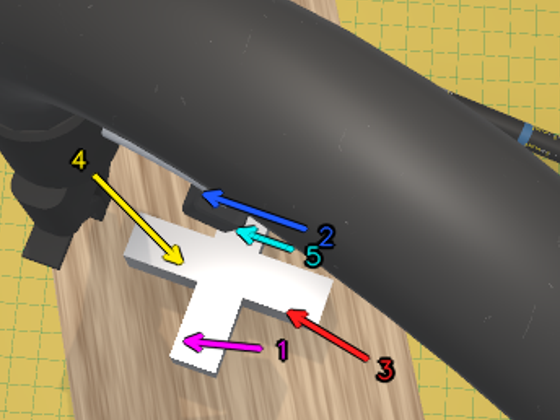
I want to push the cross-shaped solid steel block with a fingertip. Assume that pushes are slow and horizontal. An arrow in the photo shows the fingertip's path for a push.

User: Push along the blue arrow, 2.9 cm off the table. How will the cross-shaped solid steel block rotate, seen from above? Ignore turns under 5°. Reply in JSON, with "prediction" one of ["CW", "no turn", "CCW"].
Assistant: {"prediction": "CCW"}
